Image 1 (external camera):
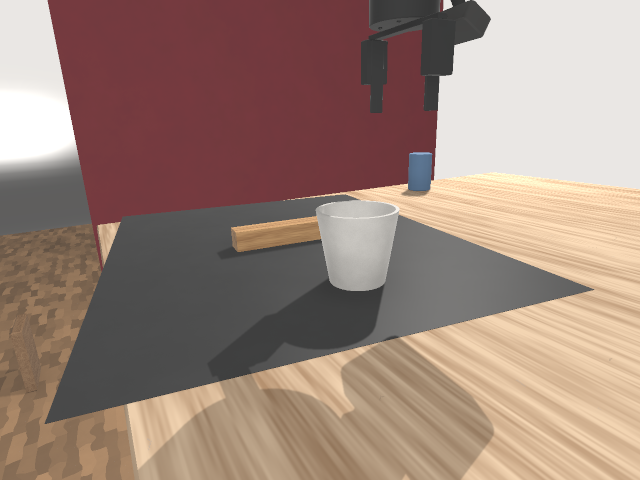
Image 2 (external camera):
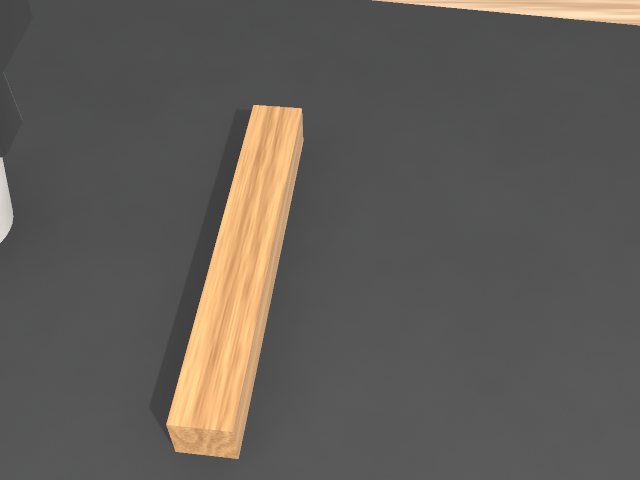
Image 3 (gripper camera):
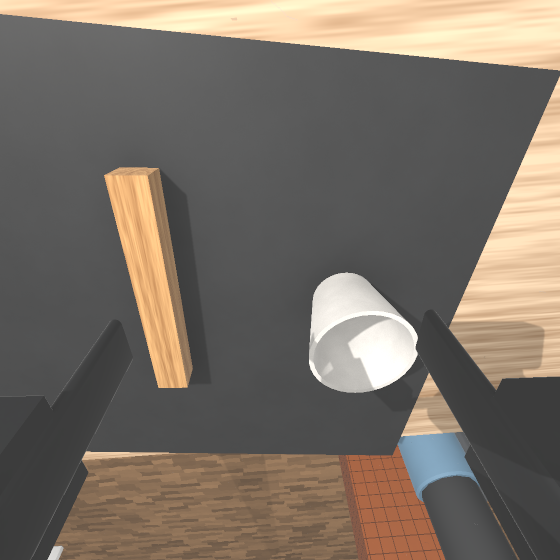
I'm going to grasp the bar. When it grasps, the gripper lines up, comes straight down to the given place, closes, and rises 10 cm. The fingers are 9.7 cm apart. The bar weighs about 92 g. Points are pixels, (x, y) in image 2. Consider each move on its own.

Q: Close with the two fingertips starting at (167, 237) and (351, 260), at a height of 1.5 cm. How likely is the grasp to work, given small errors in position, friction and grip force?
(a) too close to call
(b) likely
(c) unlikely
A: b

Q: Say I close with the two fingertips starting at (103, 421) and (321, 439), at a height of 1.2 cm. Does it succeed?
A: Yes

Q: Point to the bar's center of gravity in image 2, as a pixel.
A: (247, 257)

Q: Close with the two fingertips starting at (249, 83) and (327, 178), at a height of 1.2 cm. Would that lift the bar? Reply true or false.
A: false

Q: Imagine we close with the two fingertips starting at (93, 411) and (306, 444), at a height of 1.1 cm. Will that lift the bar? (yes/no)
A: yes

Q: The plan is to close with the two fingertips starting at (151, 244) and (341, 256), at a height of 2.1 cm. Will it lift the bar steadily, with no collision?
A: Yes.

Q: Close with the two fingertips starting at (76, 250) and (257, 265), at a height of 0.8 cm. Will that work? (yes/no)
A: no

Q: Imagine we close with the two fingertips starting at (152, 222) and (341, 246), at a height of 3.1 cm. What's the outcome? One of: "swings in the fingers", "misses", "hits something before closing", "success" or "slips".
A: misses

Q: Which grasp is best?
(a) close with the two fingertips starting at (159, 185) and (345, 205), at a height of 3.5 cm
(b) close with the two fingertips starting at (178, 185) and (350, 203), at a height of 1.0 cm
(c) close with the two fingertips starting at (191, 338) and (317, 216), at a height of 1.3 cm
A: (b)
